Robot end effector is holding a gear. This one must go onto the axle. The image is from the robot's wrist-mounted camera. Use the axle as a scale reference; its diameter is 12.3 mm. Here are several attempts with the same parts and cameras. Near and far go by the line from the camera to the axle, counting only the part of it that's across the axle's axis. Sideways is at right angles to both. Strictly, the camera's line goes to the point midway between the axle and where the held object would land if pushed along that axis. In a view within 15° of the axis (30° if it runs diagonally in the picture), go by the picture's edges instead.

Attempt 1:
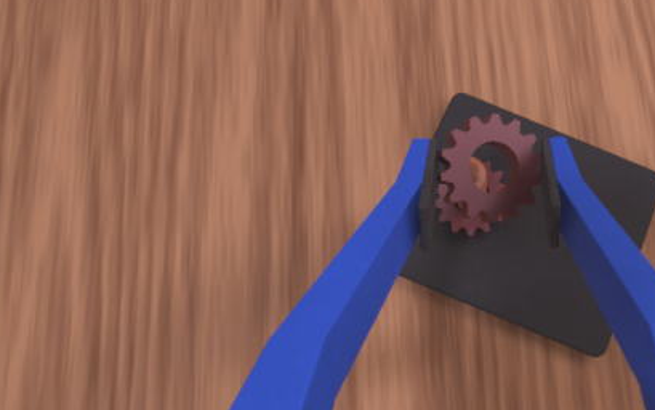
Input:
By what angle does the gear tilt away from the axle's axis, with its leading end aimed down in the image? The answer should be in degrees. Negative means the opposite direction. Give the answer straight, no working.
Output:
-5
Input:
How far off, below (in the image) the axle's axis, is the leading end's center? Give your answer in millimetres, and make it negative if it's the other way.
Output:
1.4
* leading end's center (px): (486, 169)
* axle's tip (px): (466, 173)

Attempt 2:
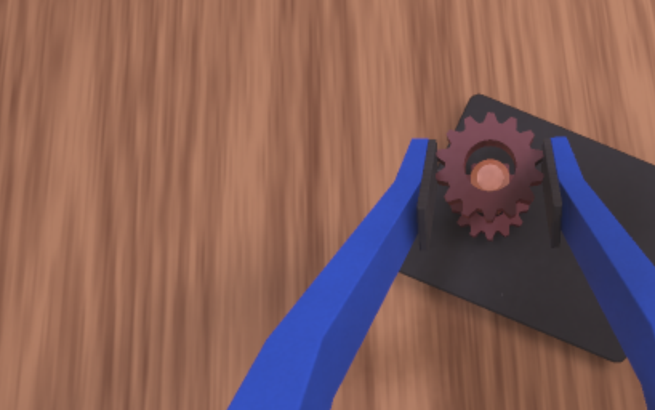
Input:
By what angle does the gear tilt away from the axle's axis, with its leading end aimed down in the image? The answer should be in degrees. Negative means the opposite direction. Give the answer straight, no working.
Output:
0
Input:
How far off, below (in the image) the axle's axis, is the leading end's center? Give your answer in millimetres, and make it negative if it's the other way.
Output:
0.0
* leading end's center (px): (490, 170)
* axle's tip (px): (490, 177)

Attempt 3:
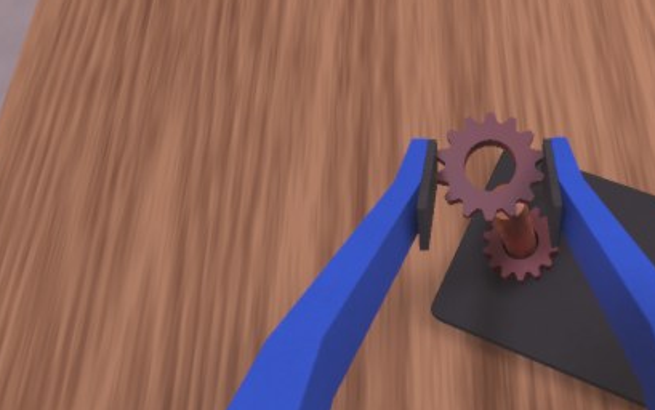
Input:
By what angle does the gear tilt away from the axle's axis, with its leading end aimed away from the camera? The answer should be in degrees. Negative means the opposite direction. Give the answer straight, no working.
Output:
14
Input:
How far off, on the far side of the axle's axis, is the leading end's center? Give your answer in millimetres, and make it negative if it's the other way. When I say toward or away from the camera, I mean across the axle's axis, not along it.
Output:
0.8
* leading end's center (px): (490, 170)
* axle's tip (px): (505, 199)

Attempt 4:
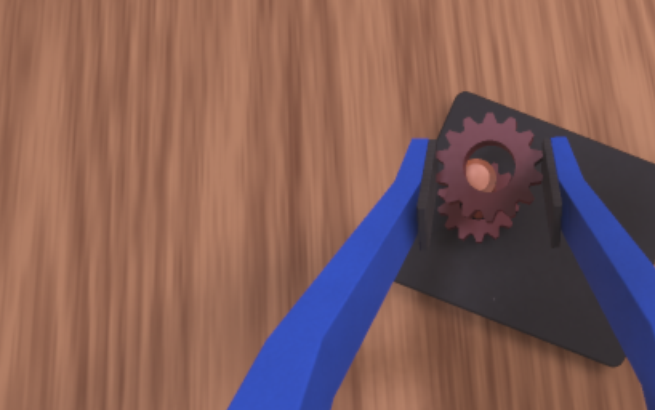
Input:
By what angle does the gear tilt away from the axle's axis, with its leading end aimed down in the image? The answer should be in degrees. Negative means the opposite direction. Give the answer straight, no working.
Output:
-3
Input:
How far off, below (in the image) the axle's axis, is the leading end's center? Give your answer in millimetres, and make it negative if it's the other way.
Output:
-1.8
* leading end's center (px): (490, 170)
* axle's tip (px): (475, 177)

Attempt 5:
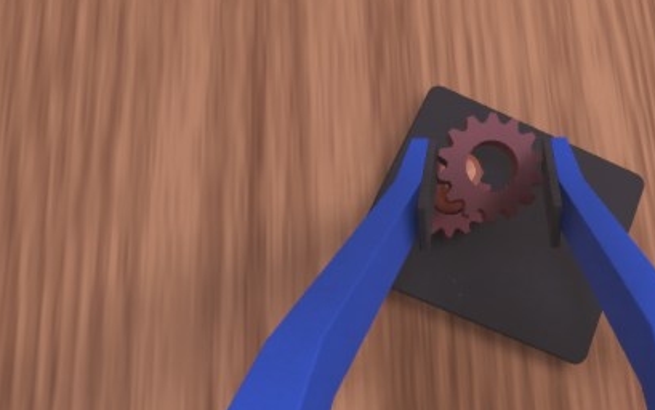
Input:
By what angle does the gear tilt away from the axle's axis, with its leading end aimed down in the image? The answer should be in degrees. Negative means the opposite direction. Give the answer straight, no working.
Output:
-2
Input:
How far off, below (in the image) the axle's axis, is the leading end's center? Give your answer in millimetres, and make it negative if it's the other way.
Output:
0.3
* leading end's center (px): (487, 170)
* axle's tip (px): (461, 170)

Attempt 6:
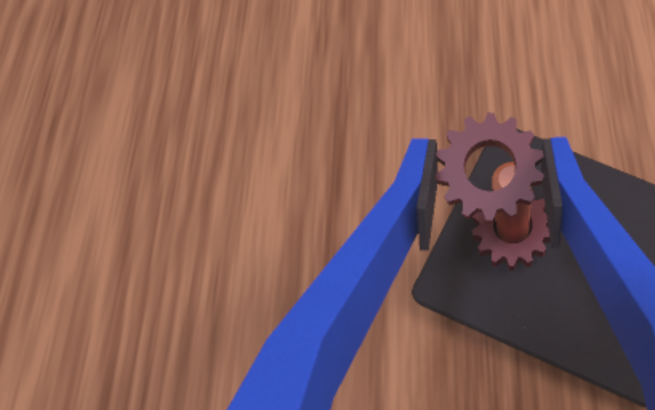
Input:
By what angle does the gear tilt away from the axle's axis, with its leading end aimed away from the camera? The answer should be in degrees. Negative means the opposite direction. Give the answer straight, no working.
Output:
11
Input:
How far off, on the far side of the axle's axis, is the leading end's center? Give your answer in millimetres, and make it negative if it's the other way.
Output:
0.7
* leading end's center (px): (490, 170)
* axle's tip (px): (512, 178)
